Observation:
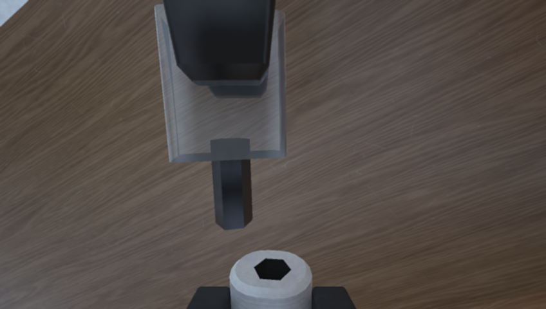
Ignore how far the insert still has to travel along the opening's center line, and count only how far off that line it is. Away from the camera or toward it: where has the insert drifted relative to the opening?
Toward it
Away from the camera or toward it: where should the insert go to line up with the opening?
Away from it
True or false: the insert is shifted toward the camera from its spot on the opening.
True
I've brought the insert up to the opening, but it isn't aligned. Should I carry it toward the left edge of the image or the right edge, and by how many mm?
The right edge, 8 mm
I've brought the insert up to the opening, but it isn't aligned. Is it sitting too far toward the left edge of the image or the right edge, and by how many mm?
The left edge, 8 mm
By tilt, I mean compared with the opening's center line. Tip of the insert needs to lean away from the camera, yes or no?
No
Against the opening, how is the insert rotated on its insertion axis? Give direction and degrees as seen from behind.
Anticlockwise 17°
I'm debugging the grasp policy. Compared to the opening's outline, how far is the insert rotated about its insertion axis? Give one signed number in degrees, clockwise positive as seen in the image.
-17°
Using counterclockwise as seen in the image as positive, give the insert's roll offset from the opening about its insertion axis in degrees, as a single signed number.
17
